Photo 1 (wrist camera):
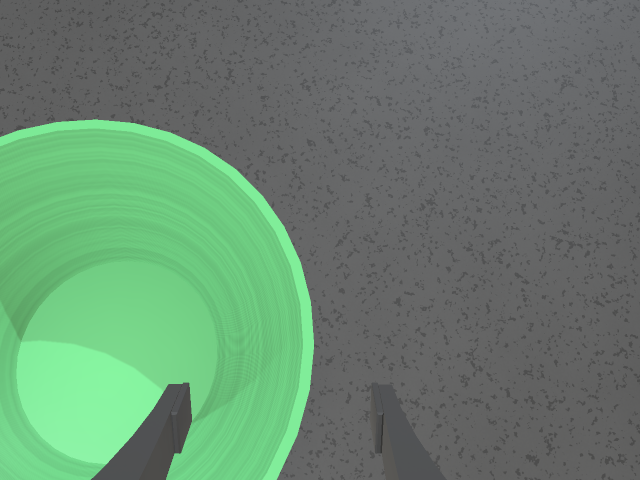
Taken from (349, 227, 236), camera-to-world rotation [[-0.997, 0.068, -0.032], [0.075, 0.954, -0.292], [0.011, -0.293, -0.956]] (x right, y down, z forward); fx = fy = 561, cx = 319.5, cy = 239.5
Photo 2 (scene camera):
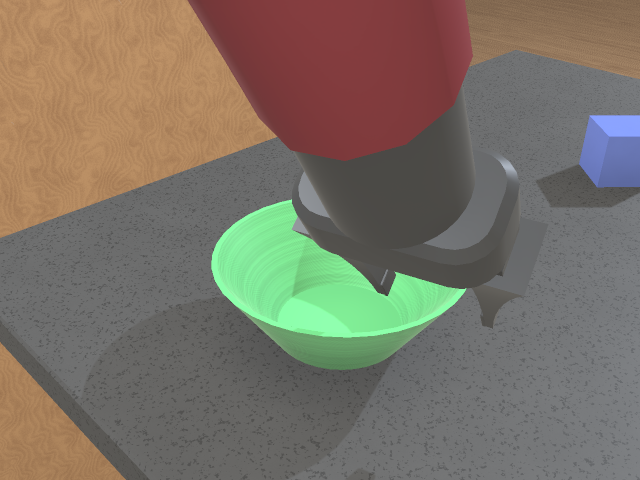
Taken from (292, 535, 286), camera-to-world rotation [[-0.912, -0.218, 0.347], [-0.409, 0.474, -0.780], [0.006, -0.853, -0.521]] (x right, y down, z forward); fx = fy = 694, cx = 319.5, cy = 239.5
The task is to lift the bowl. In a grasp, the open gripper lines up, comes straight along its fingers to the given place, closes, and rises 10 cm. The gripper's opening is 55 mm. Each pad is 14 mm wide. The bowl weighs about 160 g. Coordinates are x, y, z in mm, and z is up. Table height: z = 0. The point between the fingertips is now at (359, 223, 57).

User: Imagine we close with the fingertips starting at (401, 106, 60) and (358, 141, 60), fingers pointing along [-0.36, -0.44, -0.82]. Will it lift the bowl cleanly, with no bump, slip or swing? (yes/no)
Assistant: no
